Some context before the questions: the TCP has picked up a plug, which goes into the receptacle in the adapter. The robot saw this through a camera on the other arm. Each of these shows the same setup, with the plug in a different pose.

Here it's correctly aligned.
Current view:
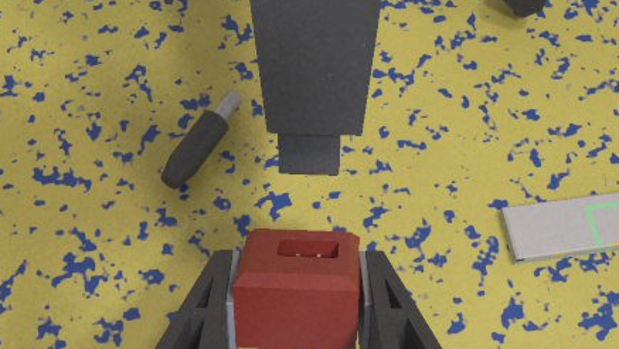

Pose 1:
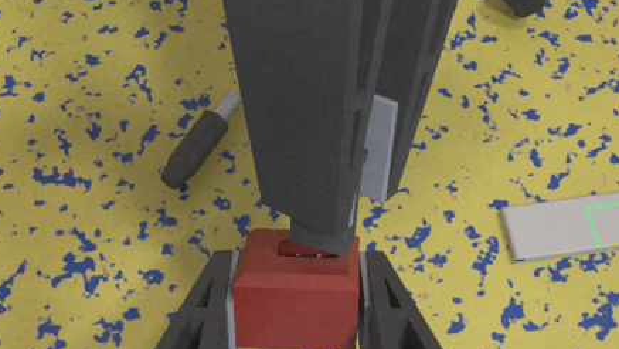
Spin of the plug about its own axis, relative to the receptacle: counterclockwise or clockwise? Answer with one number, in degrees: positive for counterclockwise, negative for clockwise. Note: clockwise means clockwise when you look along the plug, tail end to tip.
-18
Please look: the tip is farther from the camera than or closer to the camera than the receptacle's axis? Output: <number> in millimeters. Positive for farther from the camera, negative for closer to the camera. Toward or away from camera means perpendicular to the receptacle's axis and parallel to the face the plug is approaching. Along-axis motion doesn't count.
-4.0
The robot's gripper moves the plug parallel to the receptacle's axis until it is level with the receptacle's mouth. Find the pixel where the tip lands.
(321, 258)
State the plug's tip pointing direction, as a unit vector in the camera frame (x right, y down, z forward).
[-0.06, 0.79, 0.61]

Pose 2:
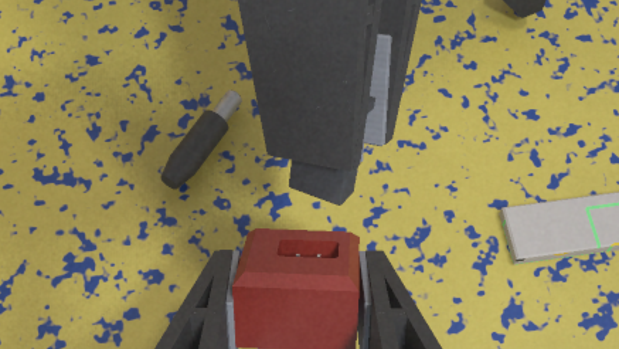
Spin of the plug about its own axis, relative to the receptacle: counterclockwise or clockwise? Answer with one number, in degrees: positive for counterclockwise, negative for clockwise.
-22
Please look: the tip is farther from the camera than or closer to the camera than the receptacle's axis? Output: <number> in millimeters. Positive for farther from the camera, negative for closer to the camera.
0.6
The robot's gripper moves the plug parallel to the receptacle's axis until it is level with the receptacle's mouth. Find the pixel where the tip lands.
(319, 247)
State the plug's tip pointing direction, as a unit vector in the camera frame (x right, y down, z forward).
[-0.12, 0.77, 0.62]

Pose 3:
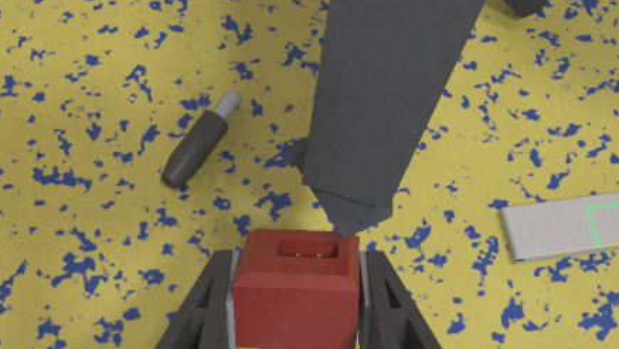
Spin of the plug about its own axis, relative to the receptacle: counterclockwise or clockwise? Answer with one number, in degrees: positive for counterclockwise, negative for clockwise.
-4
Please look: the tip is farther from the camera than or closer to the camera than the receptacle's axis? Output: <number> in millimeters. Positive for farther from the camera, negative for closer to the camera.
1.5
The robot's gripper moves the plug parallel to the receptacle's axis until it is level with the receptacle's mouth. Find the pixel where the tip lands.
(366, 247)
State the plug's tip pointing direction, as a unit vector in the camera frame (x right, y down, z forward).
[0.50, 0.76, 0.41]

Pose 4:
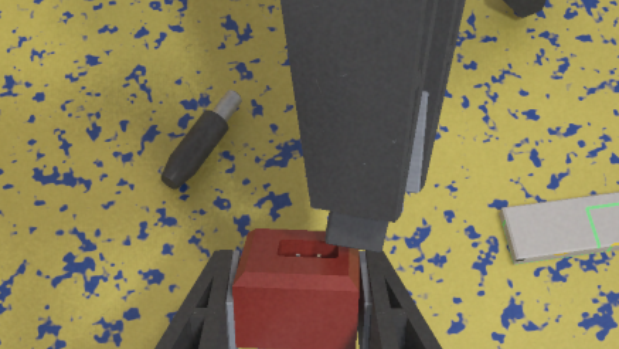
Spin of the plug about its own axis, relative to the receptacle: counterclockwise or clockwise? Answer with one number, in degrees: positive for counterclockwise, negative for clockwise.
1
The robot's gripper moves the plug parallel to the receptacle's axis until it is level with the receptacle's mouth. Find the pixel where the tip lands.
(352, 249)
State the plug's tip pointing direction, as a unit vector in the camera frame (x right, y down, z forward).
[-0.17, 0.87, 0.46]

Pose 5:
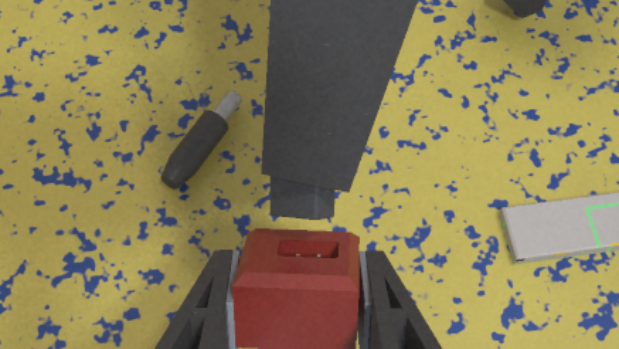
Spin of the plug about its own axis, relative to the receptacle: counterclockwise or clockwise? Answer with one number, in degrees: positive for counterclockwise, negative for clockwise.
-32
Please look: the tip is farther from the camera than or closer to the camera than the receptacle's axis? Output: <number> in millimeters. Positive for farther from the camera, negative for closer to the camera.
-0.5
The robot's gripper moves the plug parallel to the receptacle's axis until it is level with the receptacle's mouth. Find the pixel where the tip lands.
(301, 249)
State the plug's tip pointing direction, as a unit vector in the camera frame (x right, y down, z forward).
[-0.02, 0.98, 0.20]

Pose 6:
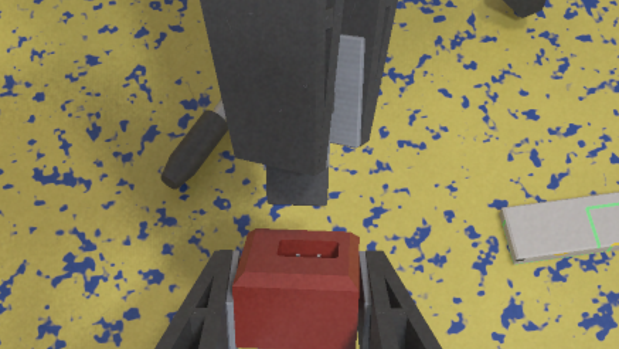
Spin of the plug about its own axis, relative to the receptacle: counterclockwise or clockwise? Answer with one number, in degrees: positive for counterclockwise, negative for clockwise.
0
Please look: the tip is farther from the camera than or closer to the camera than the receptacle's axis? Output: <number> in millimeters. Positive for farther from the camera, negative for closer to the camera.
-2.0
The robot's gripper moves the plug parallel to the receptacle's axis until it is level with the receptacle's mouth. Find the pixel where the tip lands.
(297, 253)
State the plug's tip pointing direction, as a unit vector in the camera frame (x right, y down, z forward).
[-0.02, 0.87, 0.50]

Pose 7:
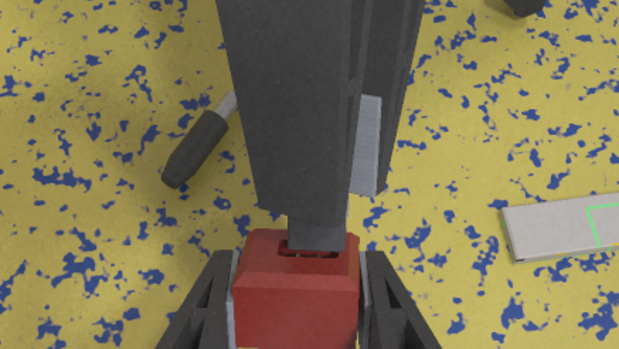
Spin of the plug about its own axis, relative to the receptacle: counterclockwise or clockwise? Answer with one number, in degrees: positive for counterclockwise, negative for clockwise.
-1
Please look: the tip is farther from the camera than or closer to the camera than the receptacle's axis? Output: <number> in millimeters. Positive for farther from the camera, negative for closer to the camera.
1.7
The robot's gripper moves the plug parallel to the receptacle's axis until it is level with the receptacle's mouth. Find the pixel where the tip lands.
(317, 244)
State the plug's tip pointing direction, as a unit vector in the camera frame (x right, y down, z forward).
[-0.02, 0.87, 0.50]
